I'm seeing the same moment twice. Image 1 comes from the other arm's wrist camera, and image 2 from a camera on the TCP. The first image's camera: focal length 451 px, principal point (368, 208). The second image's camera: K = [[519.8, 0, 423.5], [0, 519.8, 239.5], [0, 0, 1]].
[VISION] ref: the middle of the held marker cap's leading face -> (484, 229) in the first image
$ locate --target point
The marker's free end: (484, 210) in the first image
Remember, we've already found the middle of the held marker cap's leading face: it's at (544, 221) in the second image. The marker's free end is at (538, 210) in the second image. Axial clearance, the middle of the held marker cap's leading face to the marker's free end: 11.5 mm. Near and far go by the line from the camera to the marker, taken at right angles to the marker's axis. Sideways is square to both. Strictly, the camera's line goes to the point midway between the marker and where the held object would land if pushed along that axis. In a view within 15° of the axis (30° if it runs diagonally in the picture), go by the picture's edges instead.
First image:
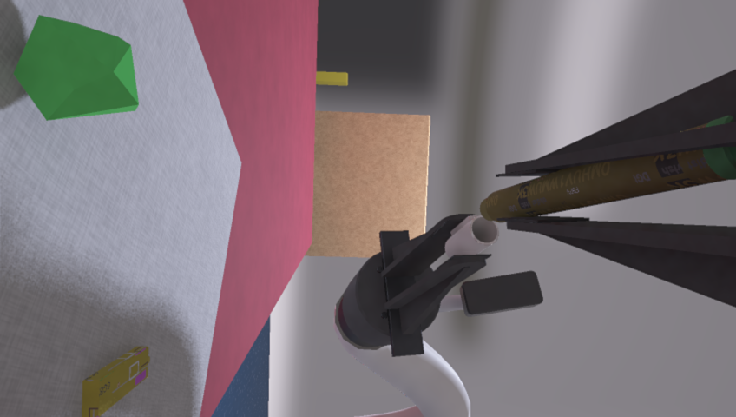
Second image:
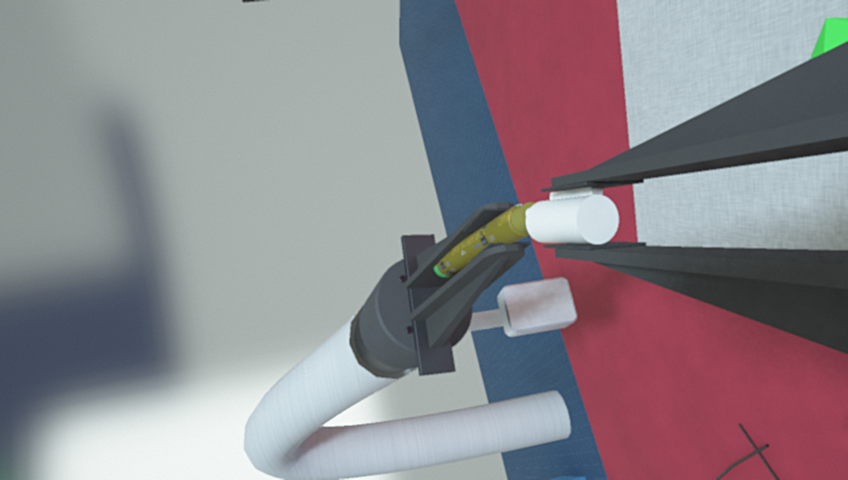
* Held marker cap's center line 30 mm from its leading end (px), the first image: (459, 248)
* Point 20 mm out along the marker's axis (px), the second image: (566, 193)
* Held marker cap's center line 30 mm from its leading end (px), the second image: (595, 219)
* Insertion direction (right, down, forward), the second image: [-0.29, 0.24, 0.93]
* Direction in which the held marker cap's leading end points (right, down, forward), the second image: [-0.30, -0.01, 0.95]
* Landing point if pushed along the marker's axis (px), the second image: (528, 230)
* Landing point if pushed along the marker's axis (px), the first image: (497, 227)
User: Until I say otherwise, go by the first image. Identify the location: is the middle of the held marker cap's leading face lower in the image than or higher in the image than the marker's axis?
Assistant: Lower
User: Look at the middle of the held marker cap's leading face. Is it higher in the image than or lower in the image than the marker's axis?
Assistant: Lower
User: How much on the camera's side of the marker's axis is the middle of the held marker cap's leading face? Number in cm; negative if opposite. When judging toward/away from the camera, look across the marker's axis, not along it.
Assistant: -0.43
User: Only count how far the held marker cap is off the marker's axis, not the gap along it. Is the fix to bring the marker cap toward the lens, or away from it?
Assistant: Toward the lens, 4.3 mm.
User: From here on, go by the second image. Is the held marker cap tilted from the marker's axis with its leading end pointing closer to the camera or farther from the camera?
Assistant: Farther
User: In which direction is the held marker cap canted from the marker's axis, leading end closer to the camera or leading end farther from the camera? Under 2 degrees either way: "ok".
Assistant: Farther
